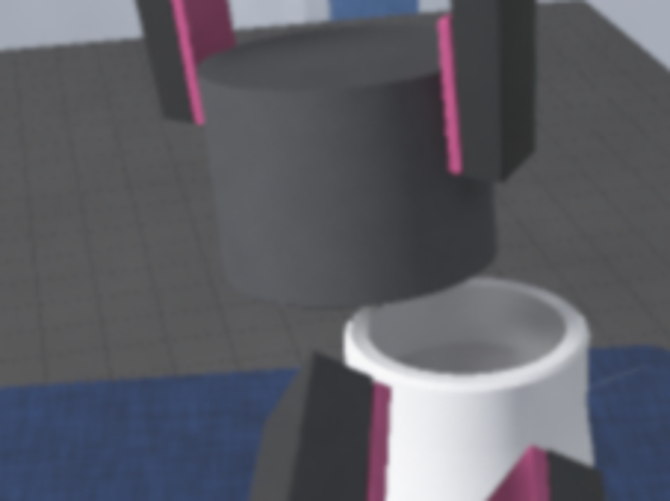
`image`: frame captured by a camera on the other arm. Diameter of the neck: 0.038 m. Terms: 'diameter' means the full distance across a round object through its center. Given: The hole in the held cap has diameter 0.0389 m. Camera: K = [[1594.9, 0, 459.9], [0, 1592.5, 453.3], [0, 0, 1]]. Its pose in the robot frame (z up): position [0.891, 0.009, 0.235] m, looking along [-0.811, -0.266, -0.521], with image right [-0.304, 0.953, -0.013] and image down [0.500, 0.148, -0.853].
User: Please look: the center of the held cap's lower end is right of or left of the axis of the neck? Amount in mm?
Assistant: left, 15.9 mm
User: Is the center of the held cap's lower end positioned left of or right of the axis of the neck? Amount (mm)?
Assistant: left, 15.9 mm
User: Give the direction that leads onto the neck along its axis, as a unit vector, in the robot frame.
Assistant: [0.00, 0.00, -1.00]
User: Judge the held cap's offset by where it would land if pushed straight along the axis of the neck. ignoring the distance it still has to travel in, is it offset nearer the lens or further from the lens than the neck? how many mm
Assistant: further from the lens, 5.2 mm
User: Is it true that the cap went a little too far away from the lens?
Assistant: Yes
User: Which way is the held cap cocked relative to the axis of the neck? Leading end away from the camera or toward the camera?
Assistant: toward
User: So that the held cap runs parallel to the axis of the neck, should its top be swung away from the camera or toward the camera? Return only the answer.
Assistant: toward
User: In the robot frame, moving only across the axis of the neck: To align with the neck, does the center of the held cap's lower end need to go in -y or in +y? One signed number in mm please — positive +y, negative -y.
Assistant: 16.8
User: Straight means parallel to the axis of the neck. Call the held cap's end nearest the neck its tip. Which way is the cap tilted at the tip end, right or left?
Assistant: Right
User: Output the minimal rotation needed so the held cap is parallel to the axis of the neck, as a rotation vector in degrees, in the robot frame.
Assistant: [-5, 4, 0]
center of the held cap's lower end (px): [362, 259]
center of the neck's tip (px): [466, 327]
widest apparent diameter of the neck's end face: 233 px
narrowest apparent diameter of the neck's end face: 106 px
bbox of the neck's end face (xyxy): [349, 278, 582, 383]
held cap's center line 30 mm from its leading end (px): [342, 66]
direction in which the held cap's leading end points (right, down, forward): [0.07, 0.89, 0.44]
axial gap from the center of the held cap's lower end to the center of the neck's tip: 9.7 mm
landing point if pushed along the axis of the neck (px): [364, 315]
